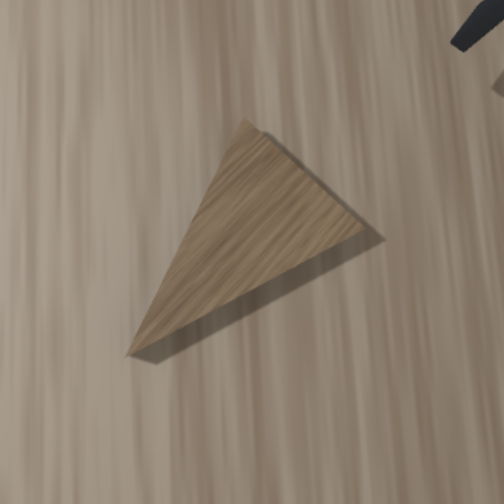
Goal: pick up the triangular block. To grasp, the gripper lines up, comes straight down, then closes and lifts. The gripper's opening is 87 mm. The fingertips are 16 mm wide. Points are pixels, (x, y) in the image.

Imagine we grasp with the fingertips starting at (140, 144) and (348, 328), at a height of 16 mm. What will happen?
A finger catches its edge, and pushes it aside.
